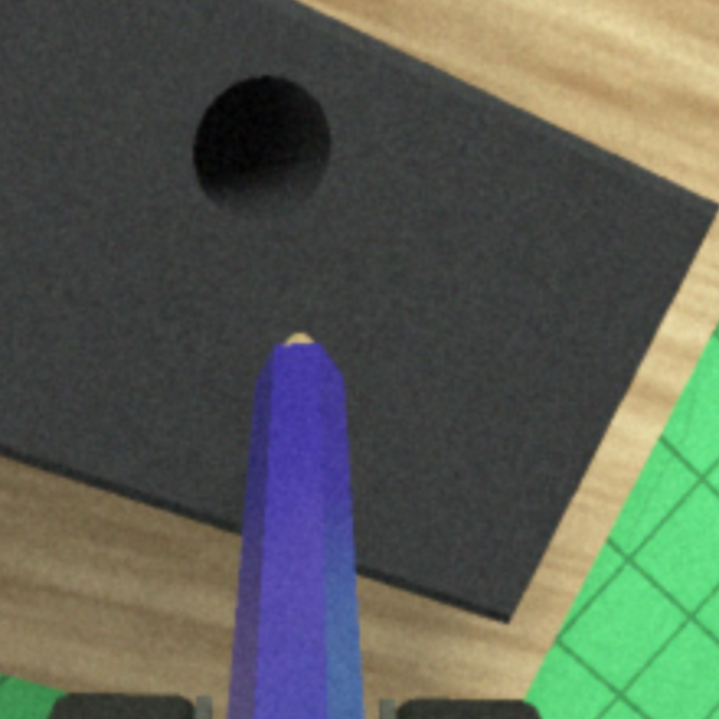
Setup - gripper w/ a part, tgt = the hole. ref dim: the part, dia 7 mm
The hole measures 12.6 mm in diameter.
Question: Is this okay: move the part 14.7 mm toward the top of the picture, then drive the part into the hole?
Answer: No. Tilt the part's rear end 19.5° to the right, pivoting on its leading end. Then make that move, and slide it straight in.
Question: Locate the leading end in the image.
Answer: (299, 334)
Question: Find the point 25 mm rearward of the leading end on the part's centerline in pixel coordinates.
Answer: (298, 433)
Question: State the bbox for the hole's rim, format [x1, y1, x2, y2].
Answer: [193, 75, 331, 220]
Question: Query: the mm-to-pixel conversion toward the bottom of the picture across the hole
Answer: 11.5
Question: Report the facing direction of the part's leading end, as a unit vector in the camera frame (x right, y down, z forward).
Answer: [0.03, -0.35, 0.94]
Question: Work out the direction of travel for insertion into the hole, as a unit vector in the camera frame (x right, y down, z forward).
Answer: [-0.31, -0.34, 0.89]
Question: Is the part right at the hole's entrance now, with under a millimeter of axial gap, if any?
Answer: No
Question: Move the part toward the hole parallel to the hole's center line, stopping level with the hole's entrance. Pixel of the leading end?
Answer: (272, 311)
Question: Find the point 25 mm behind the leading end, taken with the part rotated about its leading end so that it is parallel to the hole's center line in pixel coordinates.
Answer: (411, 431)
